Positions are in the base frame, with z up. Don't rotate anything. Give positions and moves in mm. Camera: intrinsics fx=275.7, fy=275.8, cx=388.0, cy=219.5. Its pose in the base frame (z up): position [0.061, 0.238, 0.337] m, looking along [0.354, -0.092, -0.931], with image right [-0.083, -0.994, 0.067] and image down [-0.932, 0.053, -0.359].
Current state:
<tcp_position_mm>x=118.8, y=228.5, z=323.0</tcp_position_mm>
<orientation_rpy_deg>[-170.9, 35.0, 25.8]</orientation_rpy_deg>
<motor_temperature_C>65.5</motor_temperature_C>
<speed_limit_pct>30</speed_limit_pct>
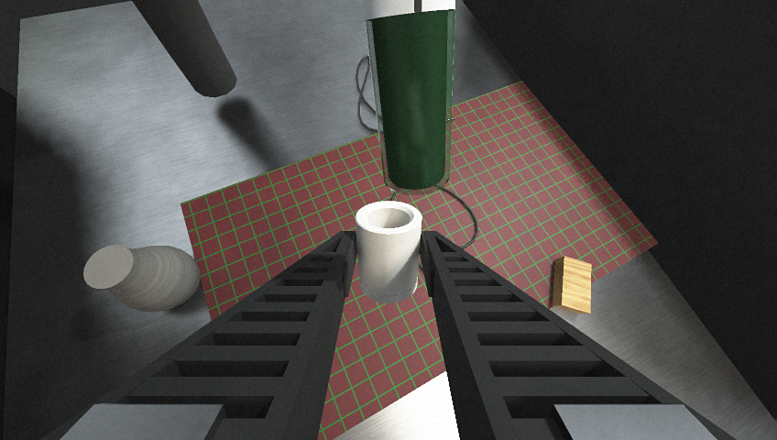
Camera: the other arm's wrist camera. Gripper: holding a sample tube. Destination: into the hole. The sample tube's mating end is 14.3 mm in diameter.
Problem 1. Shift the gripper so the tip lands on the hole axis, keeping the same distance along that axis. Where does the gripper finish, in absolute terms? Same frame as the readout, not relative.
x=142.2, y=231.5, z=303.9

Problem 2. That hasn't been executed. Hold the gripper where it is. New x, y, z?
x=118.8, y=228.5, z=323.0
